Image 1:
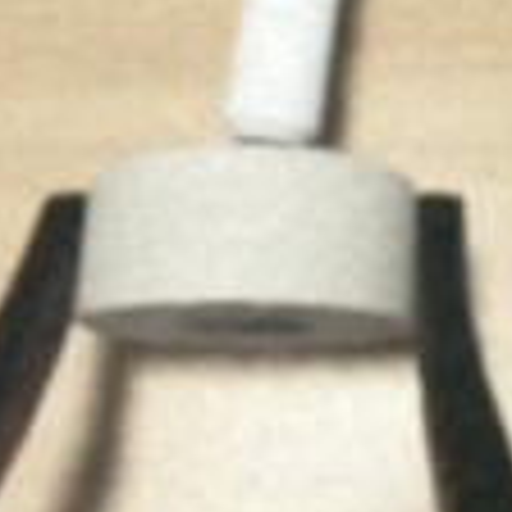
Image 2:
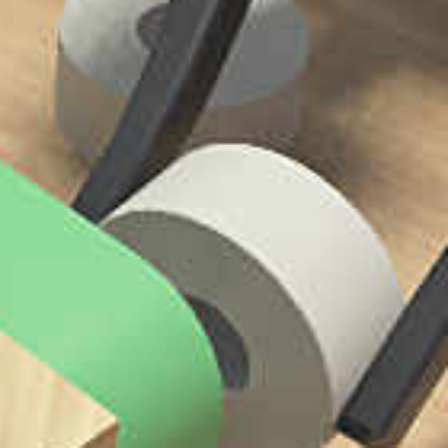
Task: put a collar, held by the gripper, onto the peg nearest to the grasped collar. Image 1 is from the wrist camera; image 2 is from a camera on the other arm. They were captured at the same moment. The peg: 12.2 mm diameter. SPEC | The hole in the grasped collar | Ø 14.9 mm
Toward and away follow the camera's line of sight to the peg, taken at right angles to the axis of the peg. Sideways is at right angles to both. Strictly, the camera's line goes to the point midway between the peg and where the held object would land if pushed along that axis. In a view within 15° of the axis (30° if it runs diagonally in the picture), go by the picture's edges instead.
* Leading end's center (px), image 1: [255, 185]
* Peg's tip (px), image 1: [267, 145]
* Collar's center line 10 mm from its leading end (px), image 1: [250, 273]
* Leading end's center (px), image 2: [199, 345]
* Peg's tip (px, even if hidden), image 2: [163, 395]
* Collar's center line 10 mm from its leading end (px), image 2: [247, 302]
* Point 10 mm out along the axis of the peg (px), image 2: [218, 355]
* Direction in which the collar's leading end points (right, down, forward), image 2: [-0.67, 0.53, -0.51]
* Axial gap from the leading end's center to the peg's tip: 6.0 mm
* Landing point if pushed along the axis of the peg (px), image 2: [166, 369]
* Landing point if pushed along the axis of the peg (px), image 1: [264, 136]
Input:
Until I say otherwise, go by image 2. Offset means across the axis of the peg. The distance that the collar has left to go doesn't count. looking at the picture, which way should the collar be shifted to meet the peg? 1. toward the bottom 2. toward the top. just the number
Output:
1
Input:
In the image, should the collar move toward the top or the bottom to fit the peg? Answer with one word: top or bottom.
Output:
bottom
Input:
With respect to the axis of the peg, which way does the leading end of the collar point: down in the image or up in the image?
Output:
Down
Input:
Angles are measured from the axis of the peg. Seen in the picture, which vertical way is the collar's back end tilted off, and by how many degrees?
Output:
Up, 4.9°
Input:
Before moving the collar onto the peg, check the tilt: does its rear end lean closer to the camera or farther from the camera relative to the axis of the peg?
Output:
Farther
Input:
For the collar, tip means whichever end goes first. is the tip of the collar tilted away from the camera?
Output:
no
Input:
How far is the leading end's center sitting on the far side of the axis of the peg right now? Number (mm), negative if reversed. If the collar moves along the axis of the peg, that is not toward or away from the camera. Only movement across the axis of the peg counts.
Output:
-3.8
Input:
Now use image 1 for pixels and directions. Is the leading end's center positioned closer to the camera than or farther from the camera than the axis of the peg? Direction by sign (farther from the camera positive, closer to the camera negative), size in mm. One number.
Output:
-4.5
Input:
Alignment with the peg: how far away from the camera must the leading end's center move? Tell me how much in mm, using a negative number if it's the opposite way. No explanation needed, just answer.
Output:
4.5
